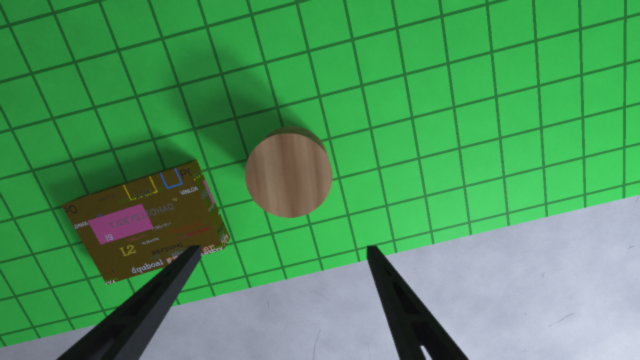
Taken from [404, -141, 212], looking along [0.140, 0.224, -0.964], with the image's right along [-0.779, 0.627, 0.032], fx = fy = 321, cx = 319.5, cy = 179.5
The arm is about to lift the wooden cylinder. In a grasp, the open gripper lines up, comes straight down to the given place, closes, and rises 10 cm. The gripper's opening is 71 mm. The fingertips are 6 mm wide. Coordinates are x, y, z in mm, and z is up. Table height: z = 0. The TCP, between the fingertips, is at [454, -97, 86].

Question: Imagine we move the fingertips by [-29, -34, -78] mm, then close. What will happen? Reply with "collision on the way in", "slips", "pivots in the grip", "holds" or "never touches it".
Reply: slips

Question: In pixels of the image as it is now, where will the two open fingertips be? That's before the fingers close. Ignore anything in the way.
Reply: [236, 127] and [350, 129]

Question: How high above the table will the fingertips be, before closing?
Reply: 9 mm

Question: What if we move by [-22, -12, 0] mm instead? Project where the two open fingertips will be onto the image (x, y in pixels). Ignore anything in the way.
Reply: [219, 200] and [391, 201]

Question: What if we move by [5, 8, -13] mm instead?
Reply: [214, 256] and [363, 256]

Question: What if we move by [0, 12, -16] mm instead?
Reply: [229, 252] and [375, 252]

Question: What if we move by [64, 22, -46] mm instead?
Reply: [174, 300] and [291, 300]
